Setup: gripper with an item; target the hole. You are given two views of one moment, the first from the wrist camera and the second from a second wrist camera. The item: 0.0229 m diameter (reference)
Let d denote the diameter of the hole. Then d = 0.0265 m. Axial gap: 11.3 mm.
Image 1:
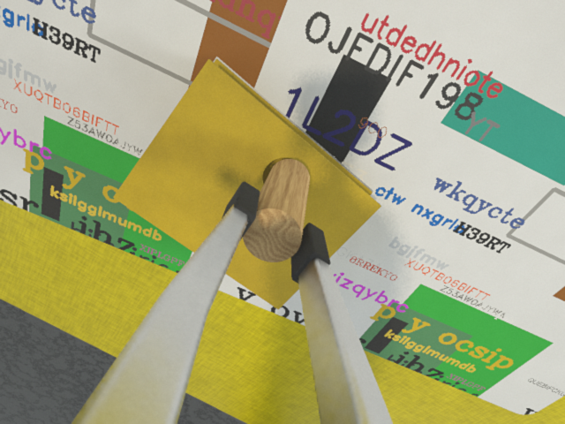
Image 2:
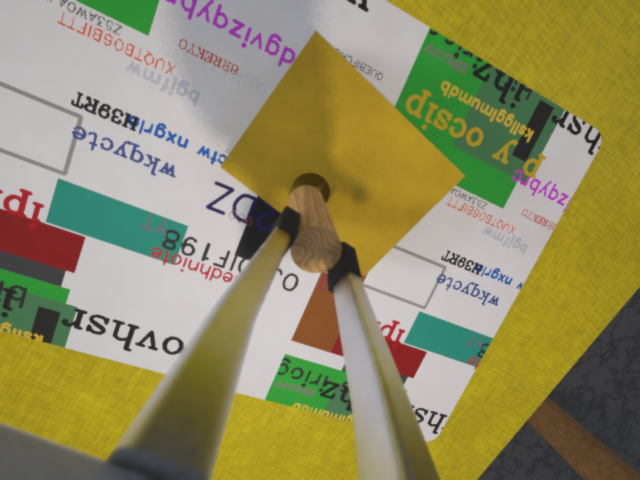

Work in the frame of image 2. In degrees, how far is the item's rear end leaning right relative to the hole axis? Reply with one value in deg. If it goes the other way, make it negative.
6
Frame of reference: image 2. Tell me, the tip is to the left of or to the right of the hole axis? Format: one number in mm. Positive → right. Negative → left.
-2.1
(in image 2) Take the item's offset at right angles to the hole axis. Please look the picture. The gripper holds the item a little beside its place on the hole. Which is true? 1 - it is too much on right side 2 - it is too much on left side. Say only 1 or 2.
2
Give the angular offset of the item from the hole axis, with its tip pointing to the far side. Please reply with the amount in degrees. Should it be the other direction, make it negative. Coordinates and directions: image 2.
1
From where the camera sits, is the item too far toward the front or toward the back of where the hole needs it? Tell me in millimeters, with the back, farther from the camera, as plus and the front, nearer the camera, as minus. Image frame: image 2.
+4.2 mm
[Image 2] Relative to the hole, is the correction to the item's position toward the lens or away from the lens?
Toward the lens
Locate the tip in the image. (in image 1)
(289, 178)
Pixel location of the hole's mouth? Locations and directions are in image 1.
(284, 179)
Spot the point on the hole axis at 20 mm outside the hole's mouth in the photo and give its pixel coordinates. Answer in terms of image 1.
(284, 190)
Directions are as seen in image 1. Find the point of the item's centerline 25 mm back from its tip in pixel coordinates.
(284, 193)
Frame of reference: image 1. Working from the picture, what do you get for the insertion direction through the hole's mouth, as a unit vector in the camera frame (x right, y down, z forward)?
[-0.01, -0.41, 0.91]
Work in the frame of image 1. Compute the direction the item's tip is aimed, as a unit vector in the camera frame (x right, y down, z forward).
[0.10, -0.41, 0.91]
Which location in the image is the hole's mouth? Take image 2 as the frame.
(310, 192)
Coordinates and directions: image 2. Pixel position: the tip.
(306, 202)
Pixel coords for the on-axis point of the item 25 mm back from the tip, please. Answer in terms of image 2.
(308, 214)
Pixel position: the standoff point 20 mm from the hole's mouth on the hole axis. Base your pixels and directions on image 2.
(309, 200)
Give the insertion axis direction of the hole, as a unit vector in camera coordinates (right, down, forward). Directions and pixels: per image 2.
[-0.01, -0.41, 0.91]
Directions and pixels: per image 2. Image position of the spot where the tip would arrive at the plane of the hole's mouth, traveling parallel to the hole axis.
(306, 197)
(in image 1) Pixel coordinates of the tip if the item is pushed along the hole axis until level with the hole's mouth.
(289, 173)
